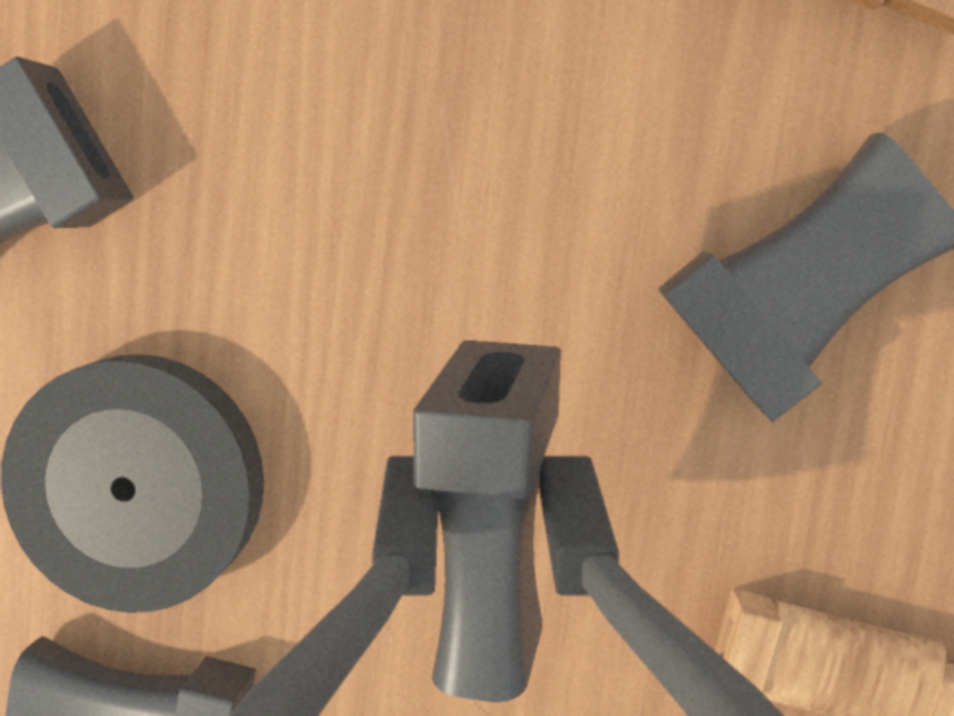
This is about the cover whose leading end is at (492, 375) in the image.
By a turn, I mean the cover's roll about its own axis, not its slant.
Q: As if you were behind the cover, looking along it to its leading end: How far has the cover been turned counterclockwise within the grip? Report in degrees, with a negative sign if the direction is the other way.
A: 13
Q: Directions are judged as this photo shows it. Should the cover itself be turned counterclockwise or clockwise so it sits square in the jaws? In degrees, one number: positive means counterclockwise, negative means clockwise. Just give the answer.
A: 13
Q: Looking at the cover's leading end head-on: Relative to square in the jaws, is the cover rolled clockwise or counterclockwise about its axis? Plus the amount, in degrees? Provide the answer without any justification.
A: 13° clockwise
